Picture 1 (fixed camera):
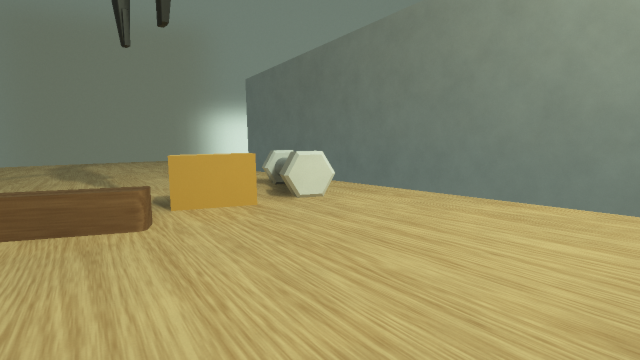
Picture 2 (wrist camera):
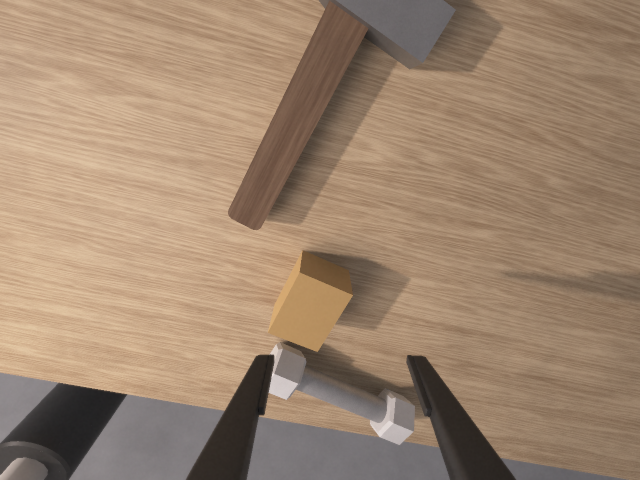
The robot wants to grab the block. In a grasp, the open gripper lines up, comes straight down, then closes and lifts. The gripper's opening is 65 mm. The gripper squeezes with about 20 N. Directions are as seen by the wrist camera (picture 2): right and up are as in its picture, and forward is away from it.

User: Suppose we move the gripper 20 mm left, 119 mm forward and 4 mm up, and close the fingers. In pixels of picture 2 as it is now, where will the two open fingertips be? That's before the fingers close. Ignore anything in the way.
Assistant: [271, 301] and [345, 301]

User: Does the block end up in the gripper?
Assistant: Yes

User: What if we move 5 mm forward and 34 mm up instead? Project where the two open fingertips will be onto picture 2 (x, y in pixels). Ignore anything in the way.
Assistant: [275, 287] and [403, 287]

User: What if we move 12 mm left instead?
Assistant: [251, 357] and [382, 358]

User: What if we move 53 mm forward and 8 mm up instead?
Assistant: [286, 315] and [383, 315]

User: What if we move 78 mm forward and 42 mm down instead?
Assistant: [290, 373] and [376, 374]
